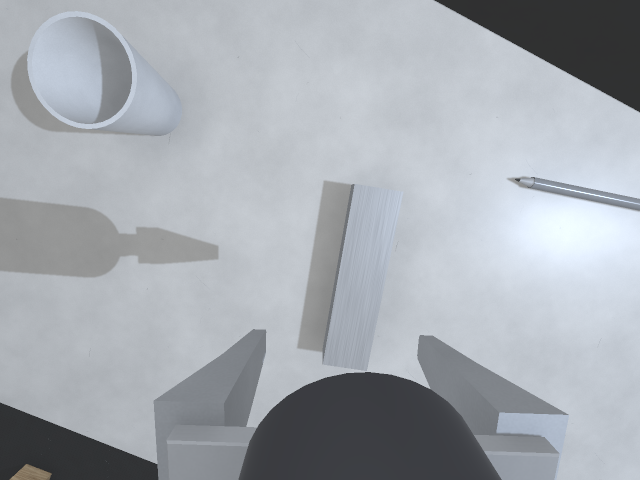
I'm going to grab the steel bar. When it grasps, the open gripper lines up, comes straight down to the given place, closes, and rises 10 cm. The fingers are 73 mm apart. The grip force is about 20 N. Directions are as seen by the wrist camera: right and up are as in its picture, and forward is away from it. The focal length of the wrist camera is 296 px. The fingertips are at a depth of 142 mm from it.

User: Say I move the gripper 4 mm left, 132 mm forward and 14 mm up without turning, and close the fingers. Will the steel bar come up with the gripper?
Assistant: No.
